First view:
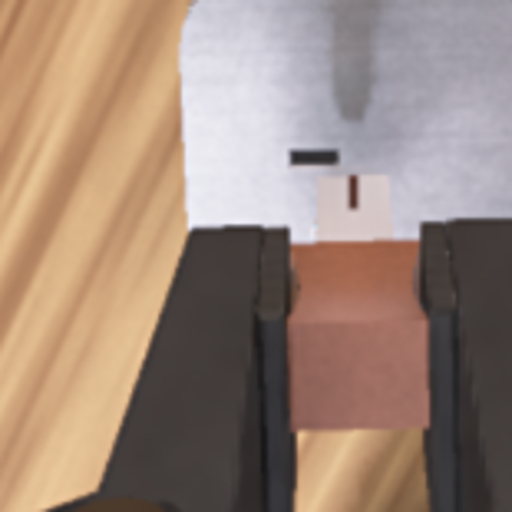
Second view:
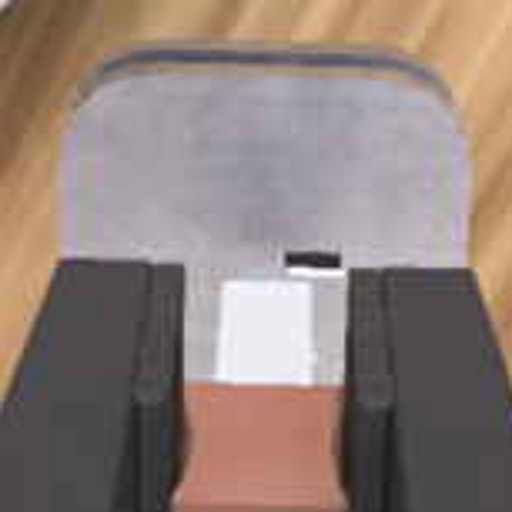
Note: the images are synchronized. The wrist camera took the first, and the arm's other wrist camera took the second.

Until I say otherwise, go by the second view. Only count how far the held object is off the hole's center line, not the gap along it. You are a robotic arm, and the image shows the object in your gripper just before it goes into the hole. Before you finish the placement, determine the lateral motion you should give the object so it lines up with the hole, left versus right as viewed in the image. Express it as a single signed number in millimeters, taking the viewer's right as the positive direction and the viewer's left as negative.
+3.4 mm
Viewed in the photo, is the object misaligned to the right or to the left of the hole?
Left
